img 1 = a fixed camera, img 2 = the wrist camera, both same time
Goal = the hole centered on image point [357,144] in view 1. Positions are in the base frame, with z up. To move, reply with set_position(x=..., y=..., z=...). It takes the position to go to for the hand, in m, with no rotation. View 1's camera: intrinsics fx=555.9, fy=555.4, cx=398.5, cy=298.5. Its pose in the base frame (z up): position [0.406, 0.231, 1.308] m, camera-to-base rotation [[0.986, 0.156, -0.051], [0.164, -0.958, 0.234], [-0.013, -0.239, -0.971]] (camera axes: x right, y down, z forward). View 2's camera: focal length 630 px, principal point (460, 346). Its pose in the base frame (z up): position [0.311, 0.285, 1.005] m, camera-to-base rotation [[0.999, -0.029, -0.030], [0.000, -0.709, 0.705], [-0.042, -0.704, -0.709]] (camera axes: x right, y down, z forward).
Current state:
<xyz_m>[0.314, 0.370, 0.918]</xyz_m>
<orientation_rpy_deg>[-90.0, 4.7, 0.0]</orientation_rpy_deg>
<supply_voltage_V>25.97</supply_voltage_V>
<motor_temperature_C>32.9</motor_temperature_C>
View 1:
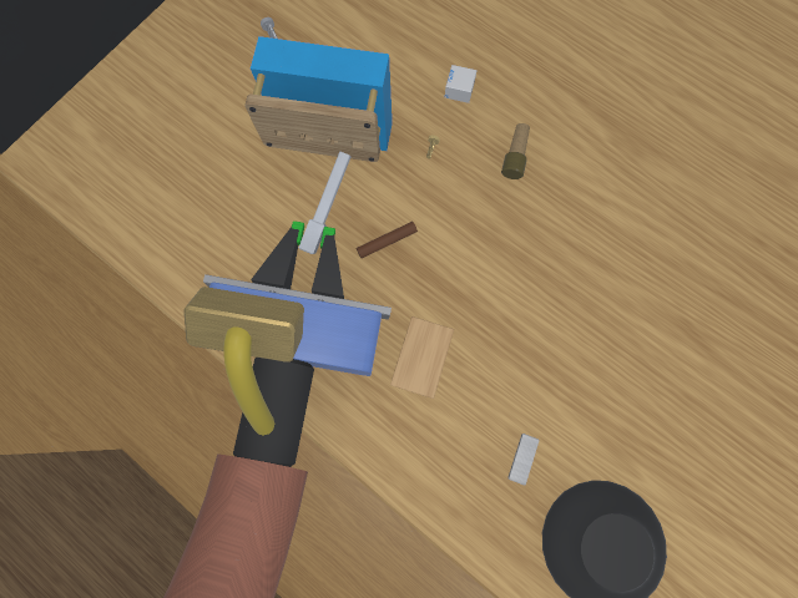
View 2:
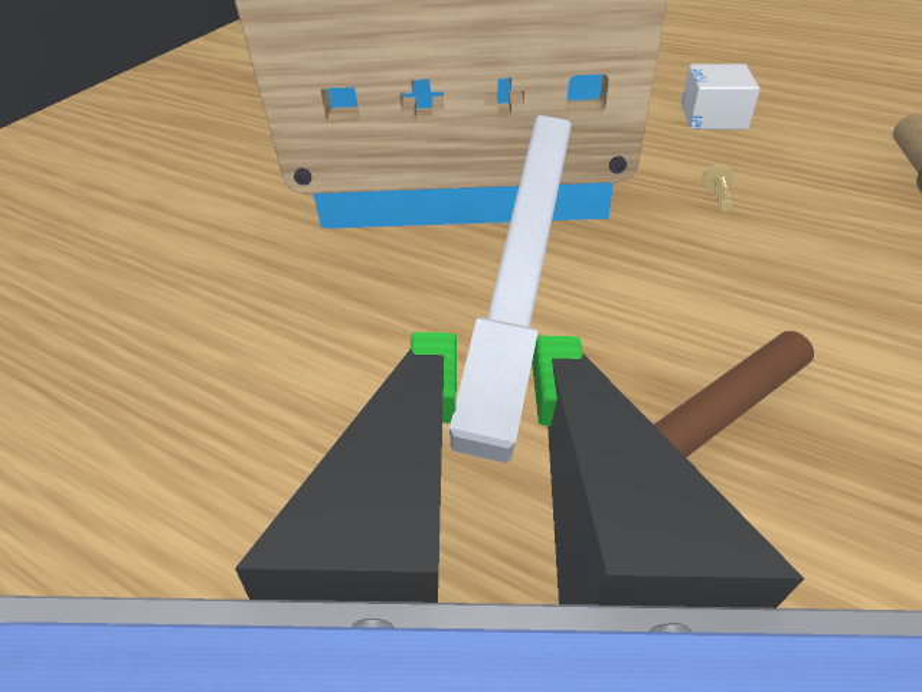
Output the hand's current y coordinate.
0.370 m
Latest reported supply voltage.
25.97 V
